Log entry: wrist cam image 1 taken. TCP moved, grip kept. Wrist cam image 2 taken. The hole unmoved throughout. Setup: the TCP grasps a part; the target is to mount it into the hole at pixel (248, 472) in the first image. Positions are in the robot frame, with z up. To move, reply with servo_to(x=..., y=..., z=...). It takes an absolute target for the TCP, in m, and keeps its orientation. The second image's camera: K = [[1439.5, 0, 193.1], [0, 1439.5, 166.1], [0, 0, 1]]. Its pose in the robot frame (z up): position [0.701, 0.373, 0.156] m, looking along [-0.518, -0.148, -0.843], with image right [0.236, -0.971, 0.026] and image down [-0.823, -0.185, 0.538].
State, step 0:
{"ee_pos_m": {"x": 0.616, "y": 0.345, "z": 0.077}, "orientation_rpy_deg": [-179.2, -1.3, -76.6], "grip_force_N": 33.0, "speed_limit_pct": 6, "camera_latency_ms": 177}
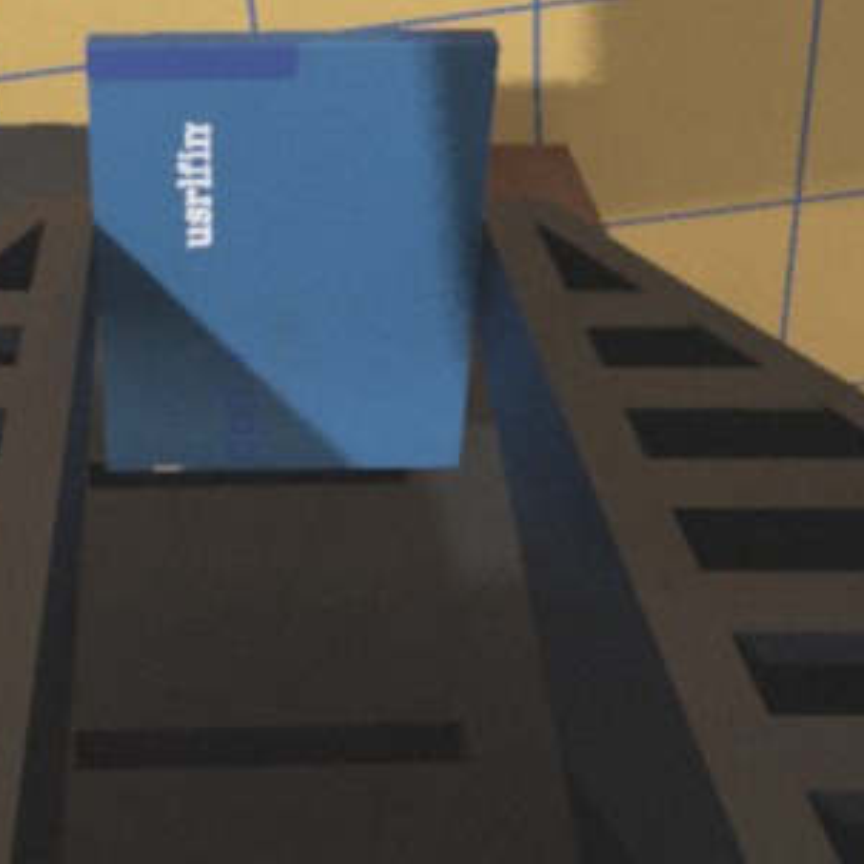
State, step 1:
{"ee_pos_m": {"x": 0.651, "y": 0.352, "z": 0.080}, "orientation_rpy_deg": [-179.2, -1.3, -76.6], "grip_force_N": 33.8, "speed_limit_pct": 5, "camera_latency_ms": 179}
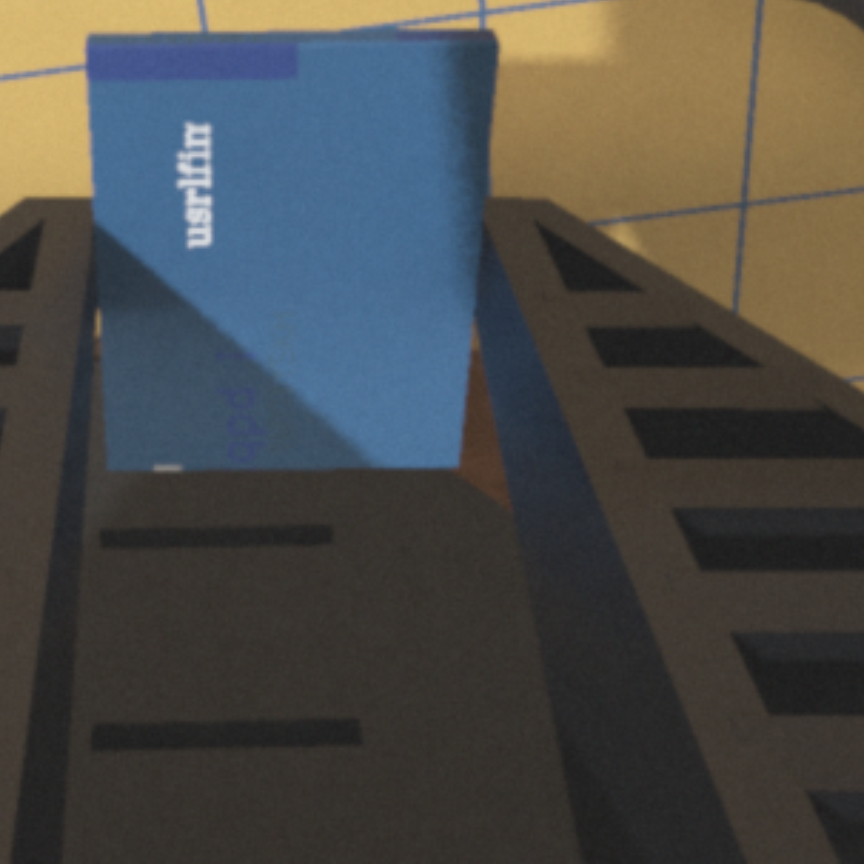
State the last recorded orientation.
[-179.2, -1.3, -76.6]

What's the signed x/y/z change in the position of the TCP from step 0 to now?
{"x": 0.035, "y": 0.007, "z": 0.003}
